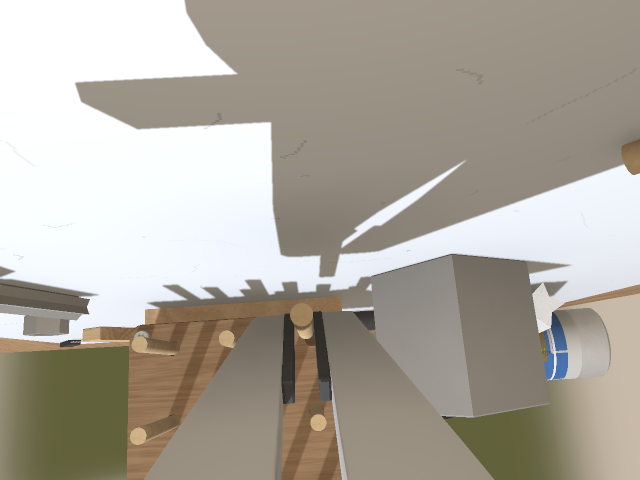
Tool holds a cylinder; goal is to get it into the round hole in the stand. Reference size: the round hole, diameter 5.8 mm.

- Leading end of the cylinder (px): (306, 331)
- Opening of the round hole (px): (311, 339)
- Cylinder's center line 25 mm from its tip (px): (304, 326)
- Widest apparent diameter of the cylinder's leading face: 15 px
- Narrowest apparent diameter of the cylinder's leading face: 15 px
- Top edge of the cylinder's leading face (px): (306, 323)
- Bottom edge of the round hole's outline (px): (311, 346)
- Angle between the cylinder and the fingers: 28°
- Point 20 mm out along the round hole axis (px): (312, 336)
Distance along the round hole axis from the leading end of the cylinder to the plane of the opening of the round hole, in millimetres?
Hard to tell from nearly end-on: probably 23 to 45 mm. A side view would settle it.
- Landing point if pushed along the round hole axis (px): (306, 337)
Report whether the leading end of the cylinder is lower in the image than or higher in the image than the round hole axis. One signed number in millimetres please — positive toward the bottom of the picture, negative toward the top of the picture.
-0.5
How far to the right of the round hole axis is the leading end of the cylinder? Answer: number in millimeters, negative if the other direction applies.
-2.2
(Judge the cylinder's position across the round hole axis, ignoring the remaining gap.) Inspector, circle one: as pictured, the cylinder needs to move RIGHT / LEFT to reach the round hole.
Right
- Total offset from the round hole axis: 2.2 mm
